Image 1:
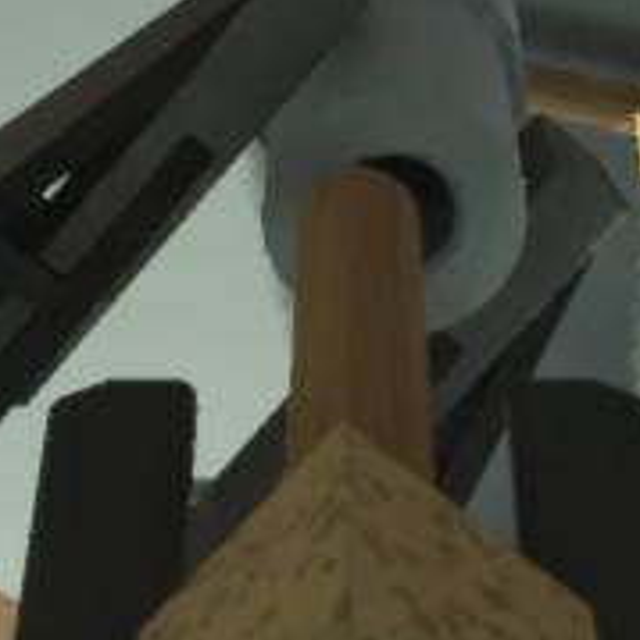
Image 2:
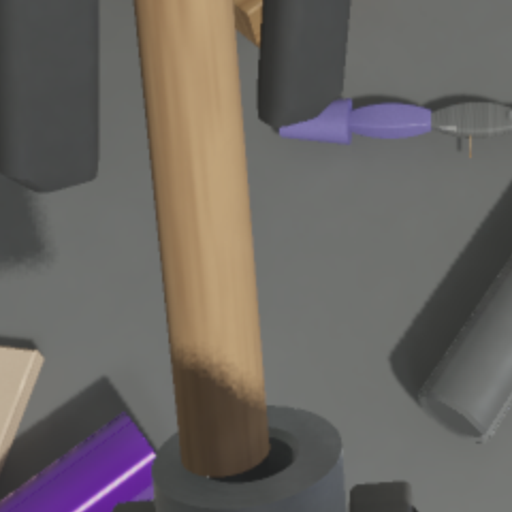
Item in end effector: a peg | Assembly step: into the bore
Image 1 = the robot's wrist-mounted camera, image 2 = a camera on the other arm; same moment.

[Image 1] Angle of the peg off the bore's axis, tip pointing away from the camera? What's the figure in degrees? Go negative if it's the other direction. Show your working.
If it were straight, the peg would be seen about 22° from end-on
It's seen about 22° from end-on
Its back end leans 22 - 22 = 0°
Answer: 0
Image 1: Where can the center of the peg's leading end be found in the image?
(358, 223)
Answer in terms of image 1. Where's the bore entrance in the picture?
(393, 217)
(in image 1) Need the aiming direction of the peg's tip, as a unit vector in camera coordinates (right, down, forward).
[0.00, -0.42, 0.91]
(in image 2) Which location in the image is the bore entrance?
(248, 453)
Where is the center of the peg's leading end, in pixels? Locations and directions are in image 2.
(225, 452)
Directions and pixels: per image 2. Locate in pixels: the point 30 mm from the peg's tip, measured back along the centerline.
(193, 108)
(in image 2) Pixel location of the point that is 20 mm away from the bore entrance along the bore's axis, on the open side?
(228, 234)
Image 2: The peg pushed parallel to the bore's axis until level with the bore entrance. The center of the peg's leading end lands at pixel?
(226, 463)
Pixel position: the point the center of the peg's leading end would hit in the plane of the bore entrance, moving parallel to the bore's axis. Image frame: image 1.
(358, 216)
